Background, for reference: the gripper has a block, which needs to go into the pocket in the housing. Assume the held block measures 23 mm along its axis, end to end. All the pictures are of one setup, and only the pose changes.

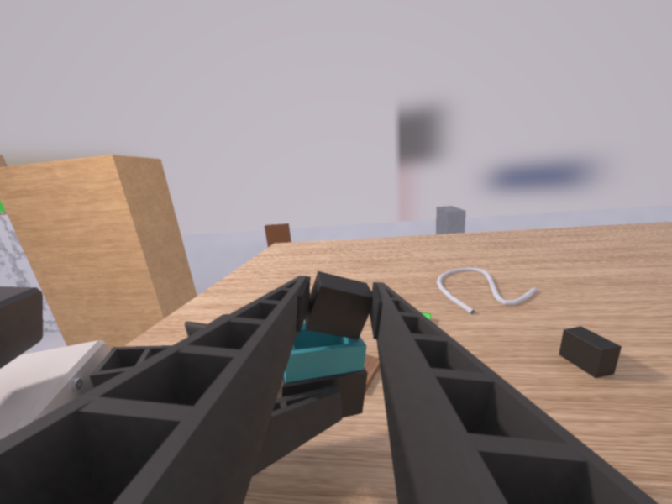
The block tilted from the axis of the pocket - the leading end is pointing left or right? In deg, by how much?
14 degrees left
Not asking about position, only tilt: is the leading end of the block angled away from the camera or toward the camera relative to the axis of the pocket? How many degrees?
4 degrees away
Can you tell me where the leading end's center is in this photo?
(330, 325)
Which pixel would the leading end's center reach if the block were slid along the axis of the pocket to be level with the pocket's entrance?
(329, 332)

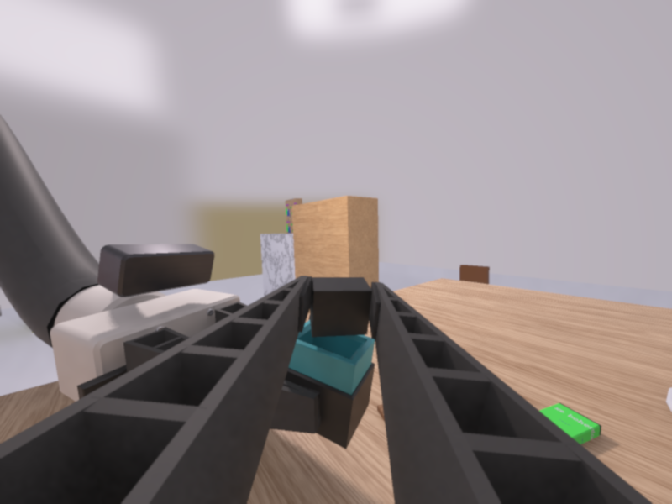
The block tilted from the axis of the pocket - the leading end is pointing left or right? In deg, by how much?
2 degrees right
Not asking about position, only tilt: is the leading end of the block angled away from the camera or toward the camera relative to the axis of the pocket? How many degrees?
7 degrees away
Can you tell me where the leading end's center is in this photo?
(337, 326)
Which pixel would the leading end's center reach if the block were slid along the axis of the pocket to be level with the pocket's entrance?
(336, 335)

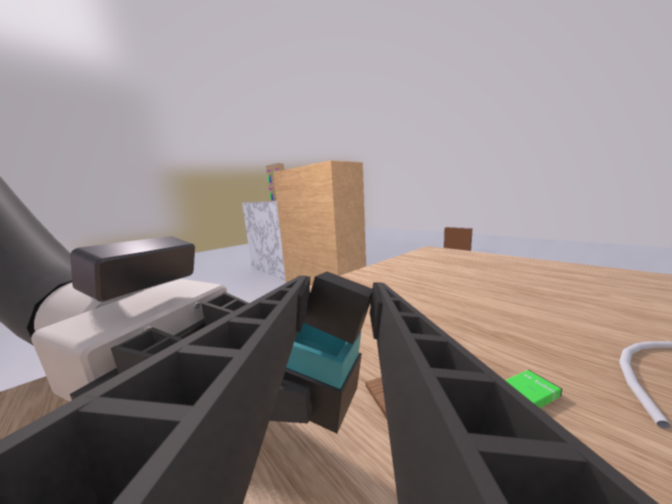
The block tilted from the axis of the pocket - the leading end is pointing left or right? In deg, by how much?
12 degrees left
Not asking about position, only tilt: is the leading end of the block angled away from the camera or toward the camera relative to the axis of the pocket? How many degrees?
8 degrees toward
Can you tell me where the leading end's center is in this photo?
(332, 327)
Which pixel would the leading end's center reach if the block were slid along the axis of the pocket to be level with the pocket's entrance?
(331, 338)

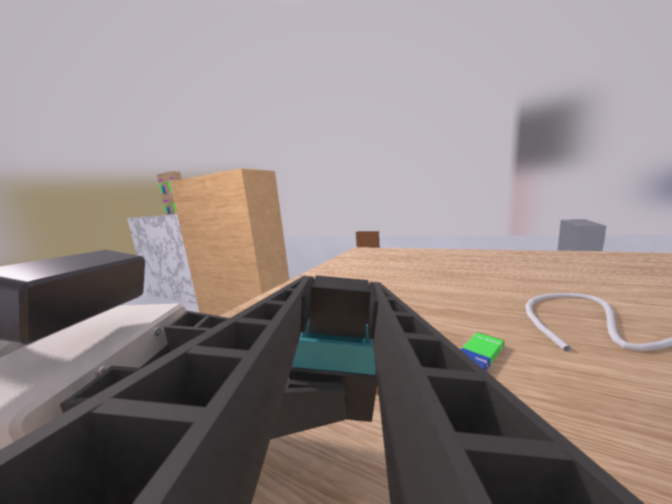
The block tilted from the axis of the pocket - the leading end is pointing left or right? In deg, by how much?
0 degrees
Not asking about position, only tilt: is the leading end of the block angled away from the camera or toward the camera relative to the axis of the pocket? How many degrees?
0 degrees
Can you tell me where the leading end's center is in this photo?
(337, 327)
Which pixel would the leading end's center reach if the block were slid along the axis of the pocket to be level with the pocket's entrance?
(337, 328)
